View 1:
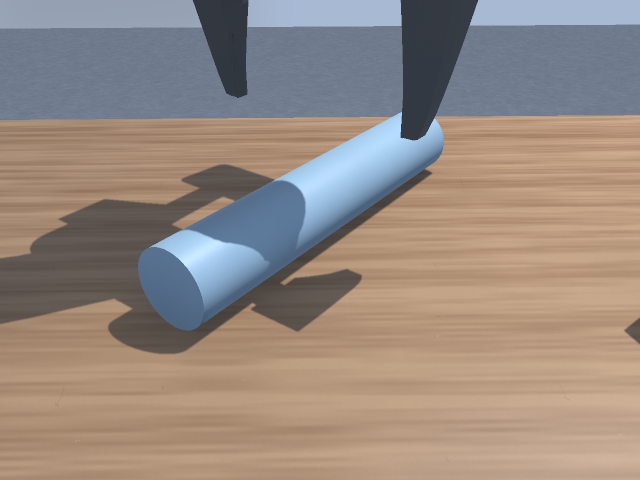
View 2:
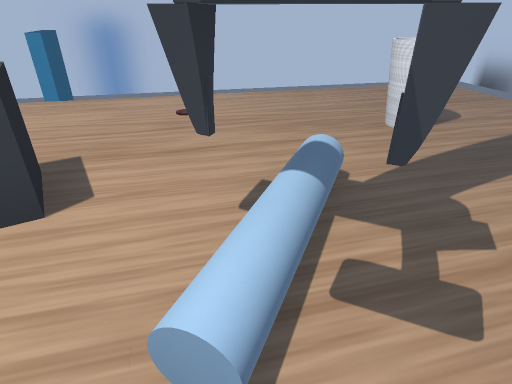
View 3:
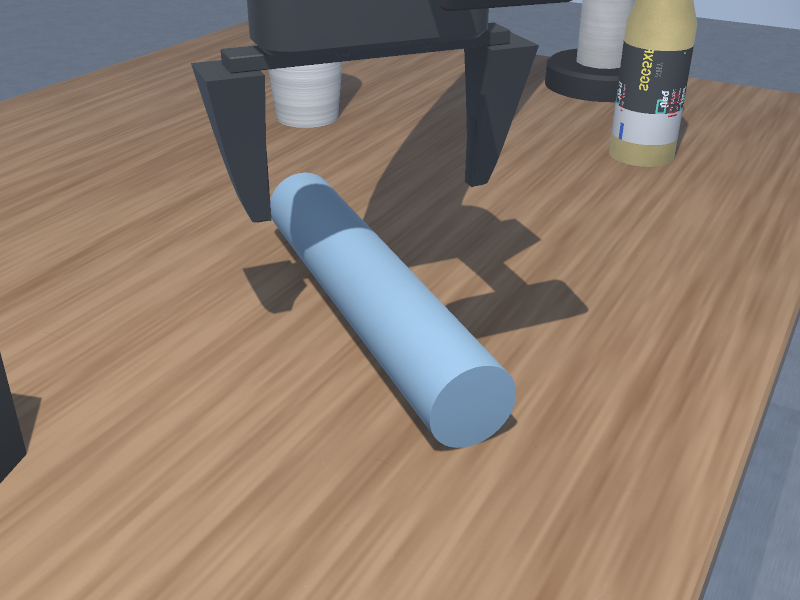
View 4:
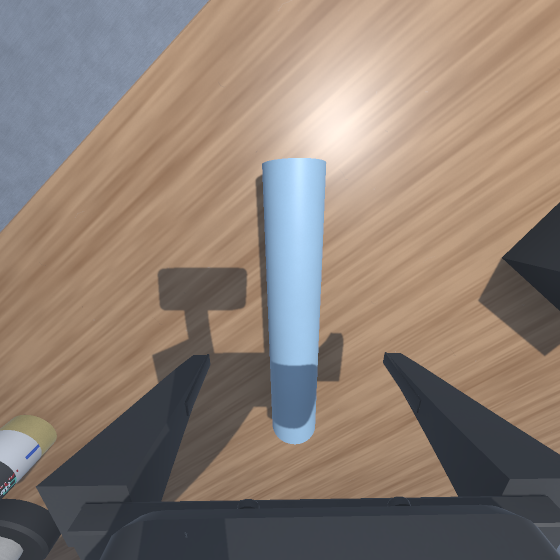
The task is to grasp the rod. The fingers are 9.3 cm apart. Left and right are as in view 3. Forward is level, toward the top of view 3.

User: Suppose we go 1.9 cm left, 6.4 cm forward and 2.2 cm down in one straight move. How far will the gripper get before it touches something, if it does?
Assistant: All the way
